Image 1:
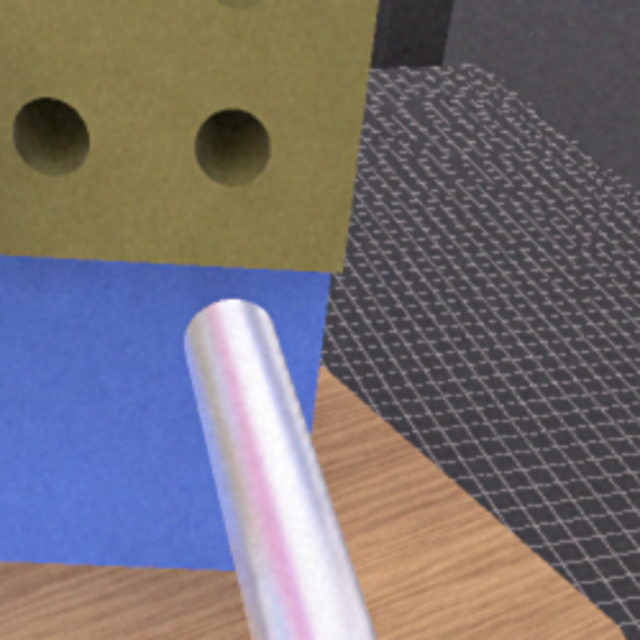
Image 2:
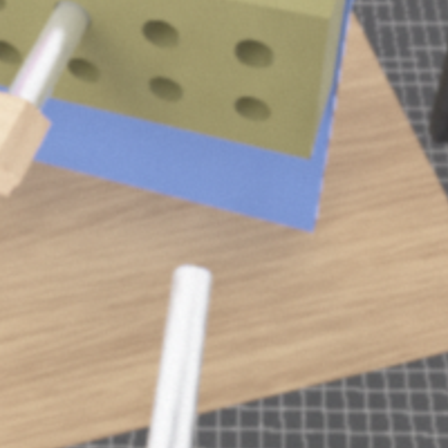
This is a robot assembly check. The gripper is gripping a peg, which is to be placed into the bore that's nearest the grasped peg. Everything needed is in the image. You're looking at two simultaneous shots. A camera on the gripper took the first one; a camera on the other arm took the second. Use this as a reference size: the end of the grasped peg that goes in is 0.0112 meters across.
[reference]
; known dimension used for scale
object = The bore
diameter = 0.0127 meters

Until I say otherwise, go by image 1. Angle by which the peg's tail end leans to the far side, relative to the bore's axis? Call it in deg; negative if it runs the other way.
3.7
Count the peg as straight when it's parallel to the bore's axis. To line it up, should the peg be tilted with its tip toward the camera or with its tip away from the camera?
Tilt it 3.7° with its tip away from the camera.
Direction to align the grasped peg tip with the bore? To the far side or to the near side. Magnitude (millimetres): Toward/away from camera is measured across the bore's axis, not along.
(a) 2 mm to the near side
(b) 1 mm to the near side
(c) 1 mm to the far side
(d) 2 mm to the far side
d
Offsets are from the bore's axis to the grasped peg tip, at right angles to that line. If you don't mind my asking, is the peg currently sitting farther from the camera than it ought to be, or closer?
closer
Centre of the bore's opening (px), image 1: [232, 148]
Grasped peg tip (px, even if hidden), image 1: [228, 335]
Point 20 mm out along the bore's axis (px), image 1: [231, 201]
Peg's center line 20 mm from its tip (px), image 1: [258, 441]
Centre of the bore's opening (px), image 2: [252, 109]
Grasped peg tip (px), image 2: [193, 272]
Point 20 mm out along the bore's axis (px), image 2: [235, 157]
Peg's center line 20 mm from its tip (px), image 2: [184, 341]
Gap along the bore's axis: 63 mm
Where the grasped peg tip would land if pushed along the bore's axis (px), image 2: [252, 104]
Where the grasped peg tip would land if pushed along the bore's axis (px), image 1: [233, 133]
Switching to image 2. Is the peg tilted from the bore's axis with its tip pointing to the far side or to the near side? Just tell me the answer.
Near side
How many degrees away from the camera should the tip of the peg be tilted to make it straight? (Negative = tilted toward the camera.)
1.6°
